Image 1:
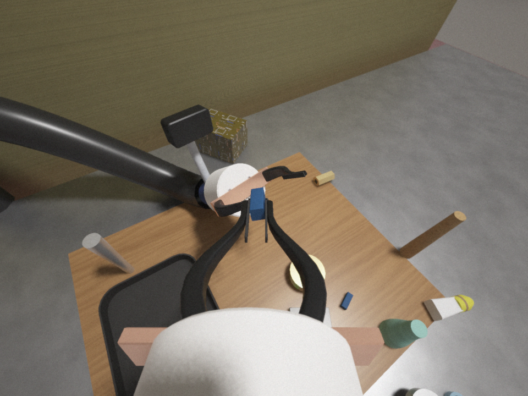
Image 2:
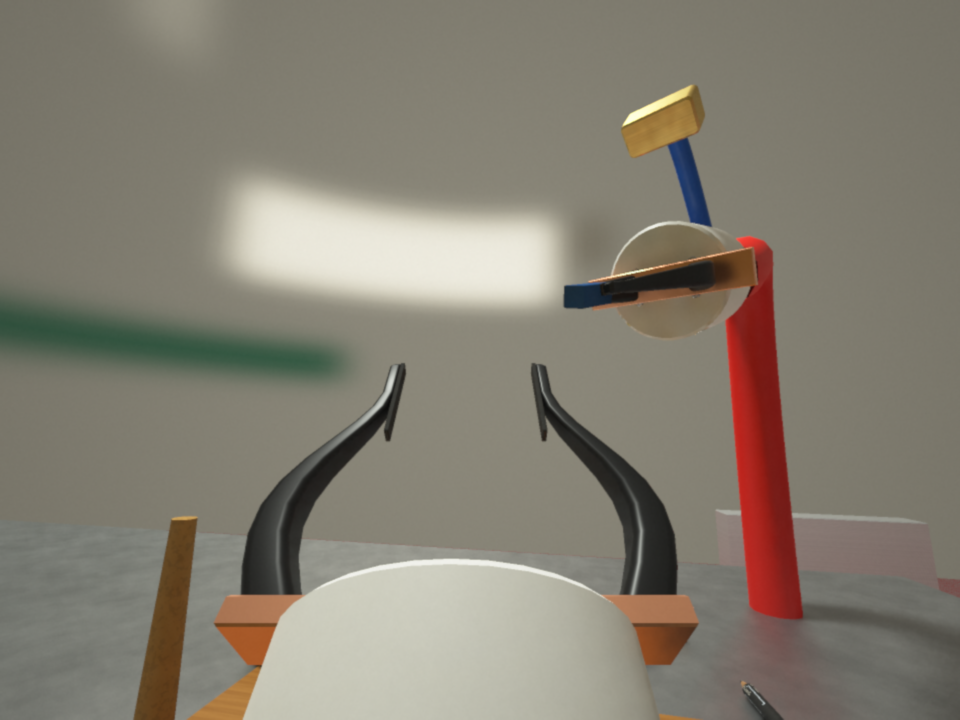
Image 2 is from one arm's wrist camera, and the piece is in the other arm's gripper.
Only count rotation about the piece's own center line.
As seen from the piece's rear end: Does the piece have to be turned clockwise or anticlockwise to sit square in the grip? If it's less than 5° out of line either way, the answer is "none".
Clockwise
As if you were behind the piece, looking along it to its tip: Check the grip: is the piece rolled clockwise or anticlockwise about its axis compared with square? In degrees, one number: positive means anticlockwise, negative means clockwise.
11
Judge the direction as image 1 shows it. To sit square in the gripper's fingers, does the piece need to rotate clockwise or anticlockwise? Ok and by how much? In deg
11° clockwise
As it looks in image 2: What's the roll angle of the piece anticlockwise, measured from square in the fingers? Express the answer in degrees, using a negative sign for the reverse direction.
-11
